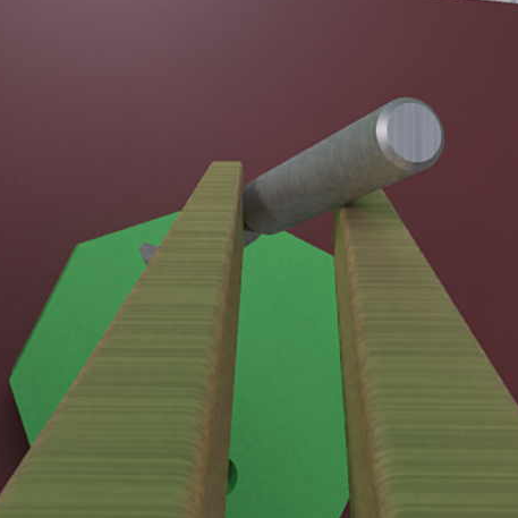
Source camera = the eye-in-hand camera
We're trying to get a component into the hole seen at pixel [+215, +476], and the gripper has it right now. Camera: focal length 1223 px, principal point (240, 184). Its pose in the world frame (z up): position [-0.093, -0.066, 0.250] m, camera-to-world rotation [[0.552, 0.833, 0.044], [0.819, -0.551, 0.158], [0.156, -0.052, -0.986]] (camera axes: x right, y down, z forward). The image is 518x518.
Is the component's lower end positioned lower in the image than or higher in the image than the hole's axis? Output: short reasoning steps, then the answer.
Leading end at (156, 261), hole at (215, 476)
Gap along the axis ≈ 38.7 mm
Pushed straight in, it lands at (137, 259)
Its miss has a component of 218.6 px toward the top of the picture
Scale that way ≈ 5.56 px/mm
Offset = 218.6 / 5.56 = 39.3 mm
Final answer: Higher

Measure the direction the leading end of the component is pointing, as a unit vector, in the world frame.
[0.01, -0.25, -0.97]

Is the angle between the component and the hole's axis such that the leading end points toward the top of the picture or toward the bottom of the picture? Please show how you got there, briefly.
Leading end at (156, 261)
50 mm back along its center line: (282, 198)
If it were straight, that would be at (196, 265)
The difference has a component of 68.1 px toward the top of the picture
At about 9.03 px/mm, that's 68.1 / 9.03 = 7.5 mm
Its back end leans asin(7.5 / 50) = 9° that way, so its leading end points toward the bottom of the picture
Final answer: Down

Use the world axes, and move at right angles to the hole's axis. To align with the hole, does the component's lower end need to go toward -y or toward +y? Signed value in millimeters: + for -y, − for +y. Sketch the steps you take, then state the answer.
Move to the right ≈ 14.2 mm, along [0.56, 0.83, 0.00]
Move toward the bottom of the picture ≈ 39.3 mm, along [0.83, -0.56, 0.00]
y: 14.2 × 0.83 + 39.3 × -0.56 = -10.2 mm
Final answer: 10.2

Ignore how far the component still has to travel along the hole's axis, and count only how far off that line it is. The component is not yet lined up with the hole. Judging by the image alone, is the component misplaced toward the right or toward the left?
Toward the left

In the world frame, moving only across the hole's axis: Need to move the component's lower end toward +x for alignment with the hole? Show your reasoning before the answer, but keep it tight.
Move to the right ≈ 14.2 mm, along [0.56, 0.83, 0.00]
Move toward the bottom of the picture ≈ 39.3 mm, along [0.83, -0.56, 0.00]
x: 14.2 × 0.56 + 39.3 × 0.83 = 40.6 mm
Final answer: Yes
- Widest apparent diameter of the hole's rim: 46 px
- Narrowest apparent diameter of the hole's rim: 44 px
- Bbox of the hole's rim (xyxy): [192, 453, 237, 499]
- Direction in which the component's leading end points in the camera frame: [-0.35, 0.20, 0.92]
